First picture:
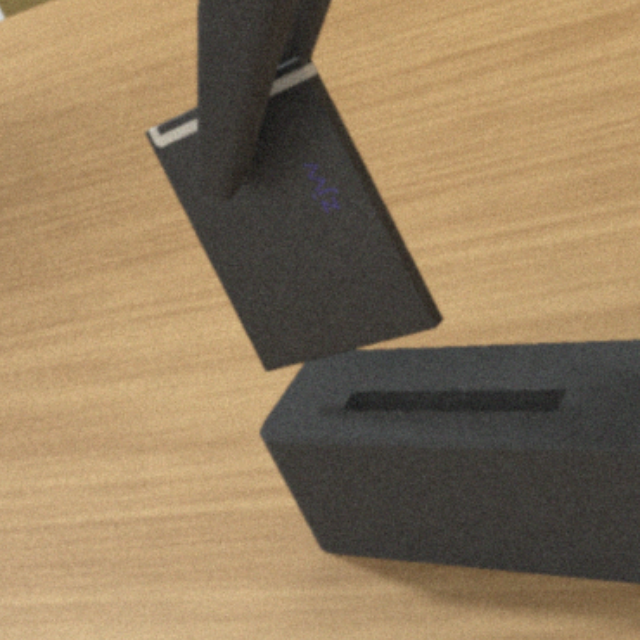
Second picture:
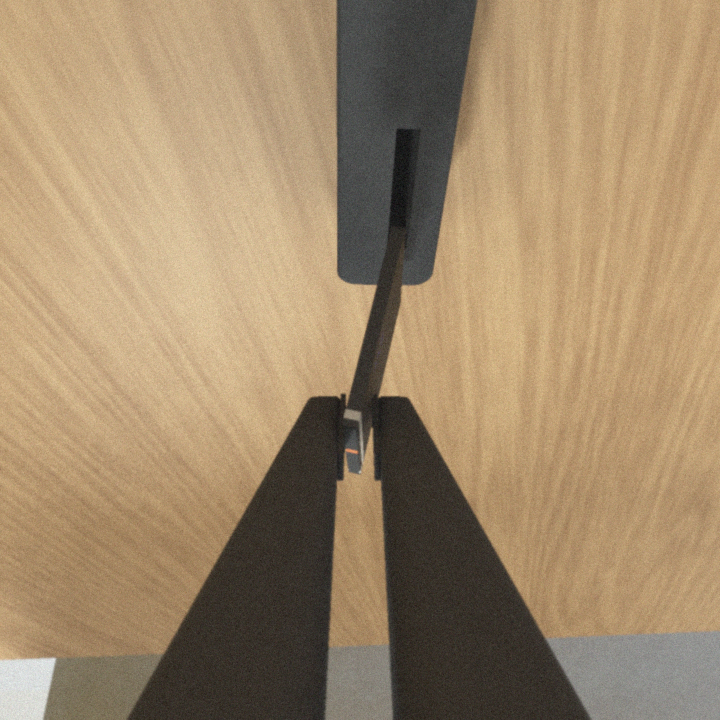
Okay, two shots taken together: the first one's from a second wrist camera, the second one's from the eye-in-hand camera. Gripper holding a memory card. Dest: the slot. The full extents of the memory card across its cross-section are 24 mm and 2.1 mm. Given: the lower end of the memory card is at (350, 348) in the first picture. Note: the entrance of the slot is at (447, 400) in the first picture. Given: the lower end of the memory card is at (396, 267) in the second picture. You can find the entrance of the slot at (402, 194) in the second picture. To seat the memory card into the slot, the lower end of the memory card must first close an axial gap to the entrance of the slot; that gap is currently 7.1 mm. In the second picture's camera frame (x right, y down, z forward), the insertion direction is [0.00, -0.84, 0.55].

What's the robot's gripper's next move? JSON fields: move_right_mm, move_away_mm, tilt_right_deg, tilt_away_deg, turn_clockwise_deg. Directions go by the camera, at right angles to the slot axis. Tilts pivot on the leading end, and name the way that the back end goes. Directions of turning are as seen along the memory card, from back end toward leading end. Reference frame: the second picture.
{"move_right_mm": 1.4, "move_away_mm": -9.0, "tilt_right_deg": 14, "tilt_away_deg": -10, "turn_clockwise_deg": 1}
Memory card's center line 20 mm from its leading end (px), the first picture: (269, 189)
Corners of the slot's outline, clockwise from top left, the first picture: (352, 391), (567, 389), (556, 411), (340, 410)
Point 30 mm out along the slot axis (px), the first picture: (336, 169)
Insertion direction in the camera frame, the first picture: [0.47, 0.84, 0.28]
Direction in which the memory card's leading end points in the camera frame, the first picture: [0.45, 0.89, -0.01]
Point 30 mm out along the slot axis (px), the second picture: (409, 351)
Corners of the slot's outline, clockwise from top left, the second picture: (396, 128), (420, 129), (407, 249), (386, 248)
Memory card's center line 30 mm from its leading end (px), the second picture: (354, 440)
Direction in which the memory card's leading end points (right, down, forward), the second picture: [0.22, -0.90, 0.37]
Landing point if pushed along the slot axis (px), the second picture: (395, 234)
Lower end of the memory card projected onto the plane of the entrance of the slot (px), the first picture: (375, 398)

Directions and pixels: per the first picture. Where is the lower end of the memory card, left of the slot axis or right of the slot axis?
Left

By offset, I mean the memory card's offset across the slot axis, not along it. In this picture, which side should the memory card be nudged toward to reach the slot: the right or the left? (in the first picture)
It should be nudged toward the right.

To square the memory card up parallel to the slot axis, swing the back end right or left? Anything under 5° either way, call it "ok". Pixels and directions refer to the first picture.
ok
